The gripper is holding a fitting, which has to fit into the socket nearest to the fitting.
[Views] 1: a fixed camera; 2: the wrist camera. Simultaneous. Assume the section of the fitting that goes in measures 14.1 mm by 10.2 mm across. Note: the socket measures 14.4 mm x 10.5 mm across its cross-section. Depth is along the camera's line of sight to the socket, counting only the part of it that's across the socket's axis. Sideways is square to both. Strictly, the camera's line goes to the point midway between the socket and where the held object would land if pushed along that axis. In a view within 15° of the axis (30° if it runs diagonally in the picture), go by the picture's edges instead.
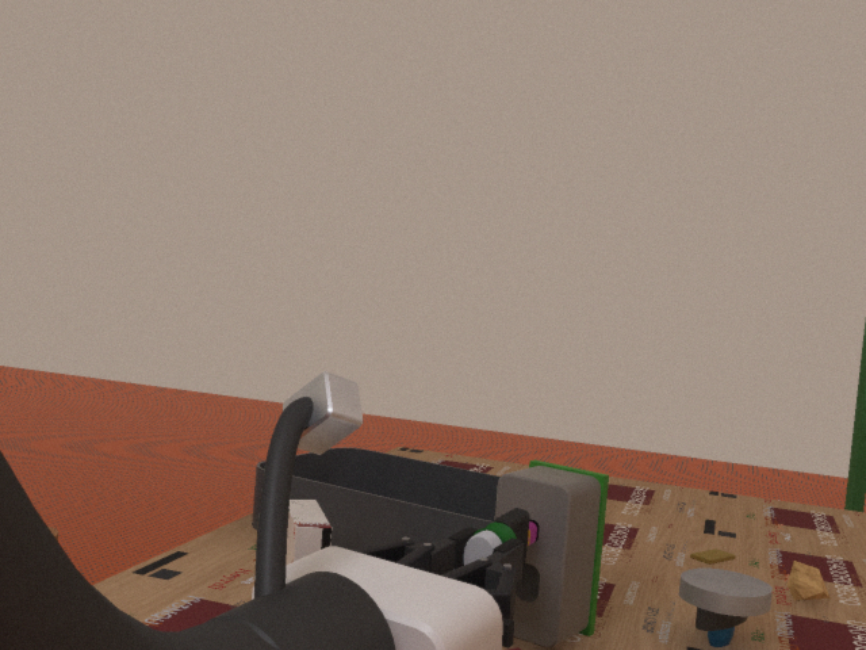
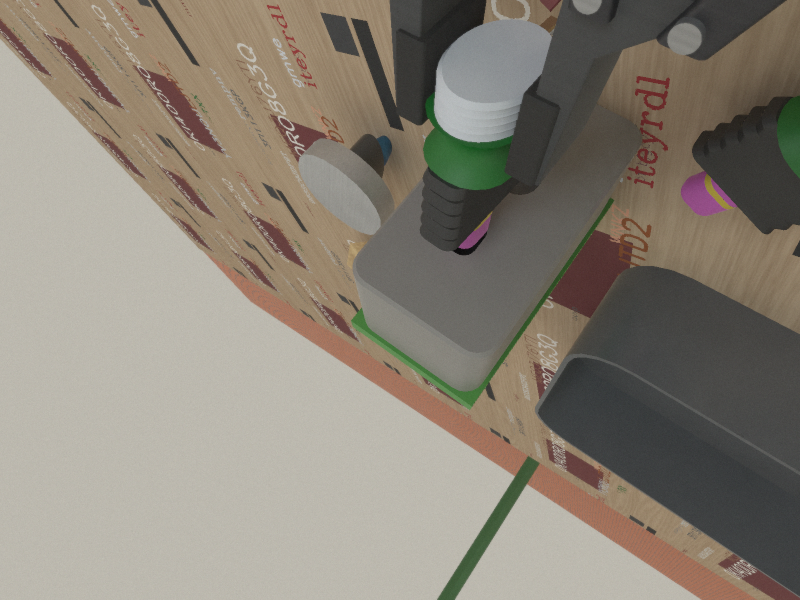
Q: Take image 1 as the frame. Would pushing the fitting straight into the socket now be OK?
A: No. Tilt the fitting's rear end 6° up in the image, pivoting on its tip. Roll it 3° counterclockwise, as seen from its rear end. Then guide it straight in.
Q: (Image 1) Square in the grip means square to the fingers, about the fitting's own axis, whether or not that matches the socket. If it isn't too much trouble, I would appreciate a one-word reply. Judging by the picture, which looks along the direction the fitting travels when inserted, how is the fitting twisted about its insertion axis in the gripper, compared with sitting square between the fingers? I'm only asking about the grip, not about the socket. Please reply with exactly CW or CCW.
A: CW
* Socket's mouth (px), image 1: [531, 530]
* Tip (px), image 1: [530, 531]
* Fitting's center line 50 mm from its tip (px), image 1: [490, 554]
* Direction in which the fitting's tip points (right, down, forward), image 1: [0.55, -0.10, 0.83]
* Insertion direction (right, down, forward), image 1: [0.57, 0.00, 0.82]
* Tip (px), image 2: [466, 232]
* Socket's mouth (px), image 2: [466, 235]
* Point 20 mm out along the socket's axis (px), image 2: [472, 200]
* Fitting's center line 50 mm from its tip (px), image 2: [490, 108]
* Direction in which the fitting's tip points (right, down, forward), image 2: [0.00, 0.47, 0.89]
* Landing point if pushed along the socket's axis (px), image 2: [466, 235]
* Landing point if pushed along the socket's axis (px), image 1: [531, 531]
